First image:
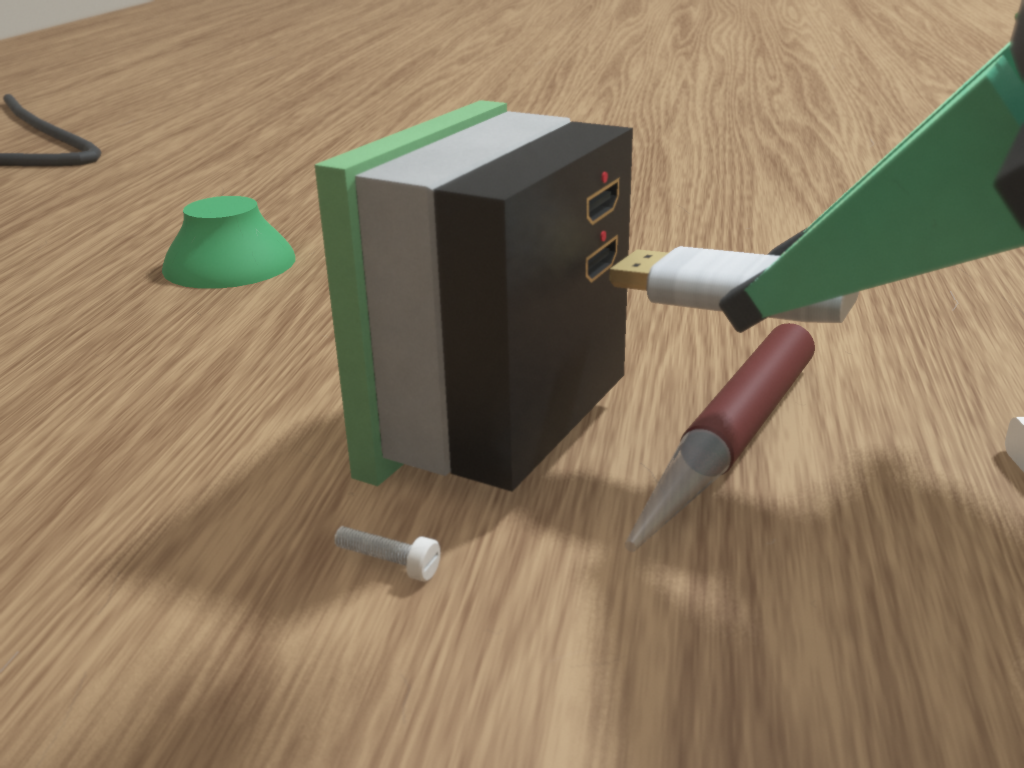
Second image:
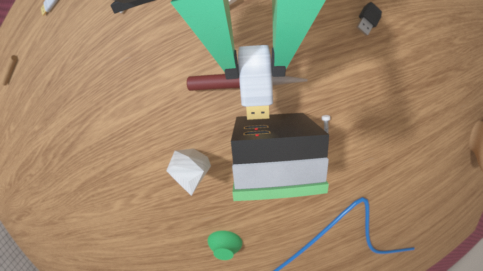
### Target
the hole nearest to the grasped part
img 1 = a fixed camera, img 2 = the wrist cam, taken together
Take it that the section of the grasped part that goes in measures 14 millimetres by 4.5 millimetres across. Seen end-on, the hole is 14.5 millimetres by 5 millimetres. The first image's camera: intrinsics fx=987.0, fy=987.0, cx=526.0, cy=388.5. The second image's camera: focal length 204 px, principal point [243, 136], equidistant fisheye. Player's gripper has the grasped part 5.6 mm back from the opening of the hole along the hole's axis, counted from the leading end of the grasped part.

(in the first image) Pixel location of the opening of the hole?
[601, 260]
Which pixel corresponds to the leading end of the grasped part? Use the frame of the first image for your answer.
[623, 269]
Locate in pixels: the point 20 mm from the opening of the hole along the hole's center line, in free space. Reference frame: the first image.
[692, 275]
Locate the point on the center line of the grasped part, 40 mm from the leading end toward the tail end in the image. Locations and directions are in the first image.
[818, 291]
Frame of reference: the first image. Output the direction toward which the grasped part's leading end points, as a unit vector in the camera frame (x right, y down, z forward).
[-0.88, -0.16, 0.45]
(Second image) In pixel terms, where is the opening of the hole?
[256, 126]
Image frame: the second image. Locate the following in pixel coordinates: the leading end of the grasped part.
[258, 118]
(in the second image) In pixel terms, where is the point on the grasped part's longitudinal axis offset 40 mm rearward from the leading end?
[254, 55]
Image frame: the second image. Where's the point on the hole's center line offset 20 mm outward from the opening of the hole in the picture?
[254, 96]
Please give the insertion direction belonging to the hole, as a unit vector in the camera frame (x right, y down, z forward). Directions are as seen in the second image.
[0.07, 0.95, 0.32]
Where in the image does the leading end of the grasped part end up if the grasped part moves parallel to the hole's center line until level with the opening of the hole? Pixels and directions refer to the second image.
[258, 126]
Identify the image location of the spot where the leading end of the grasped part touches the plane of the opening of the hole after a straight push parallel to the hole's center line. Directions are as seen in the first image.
[598, 264]
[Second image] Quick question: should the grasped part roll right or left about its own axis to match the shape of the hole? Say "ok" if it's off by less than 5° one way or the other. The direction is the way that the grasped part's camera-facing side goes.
ok
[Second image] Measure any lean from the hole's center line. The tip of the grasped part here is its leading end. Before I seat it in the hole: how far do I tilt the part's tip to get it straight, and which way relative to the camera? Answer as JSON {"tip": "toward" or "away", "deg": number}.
{"tip": "toward", "deg": 3}
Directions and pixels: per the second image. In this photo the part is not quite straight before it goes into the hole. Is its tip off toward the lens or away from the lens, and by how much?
Away from the lens, 3°
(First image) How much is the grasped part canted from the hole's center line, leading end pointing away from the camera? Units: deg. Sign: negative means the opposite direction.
1
